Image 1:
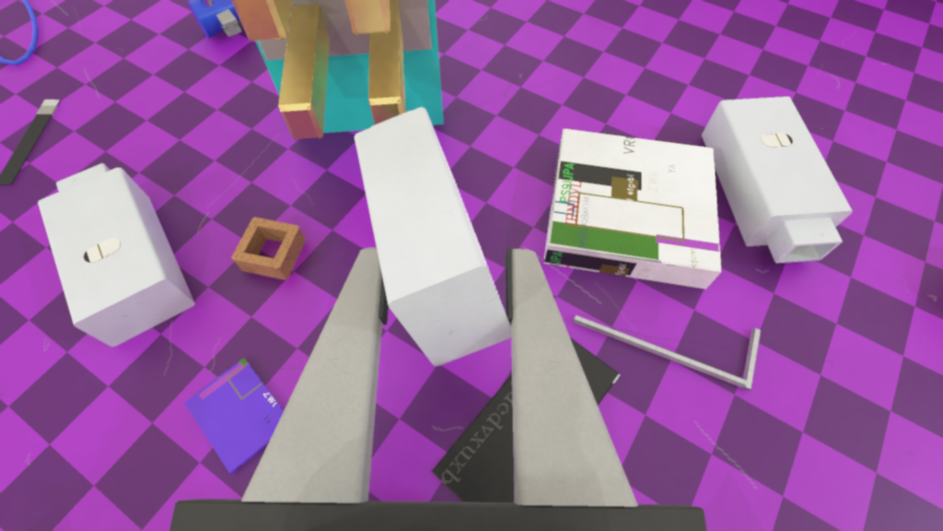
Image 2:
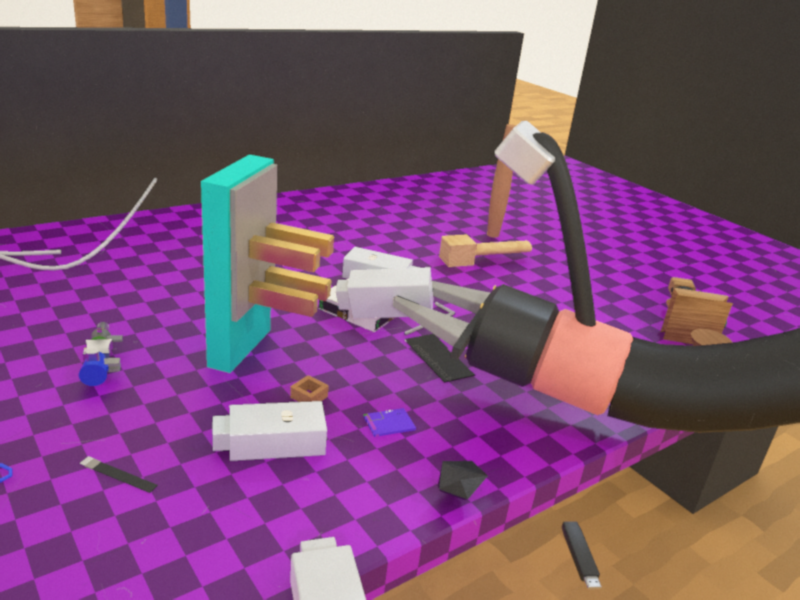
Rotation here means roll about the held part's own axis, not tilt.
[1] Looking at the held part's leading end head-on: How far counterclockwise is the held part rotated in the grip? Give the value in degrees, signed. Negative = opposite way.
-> -16
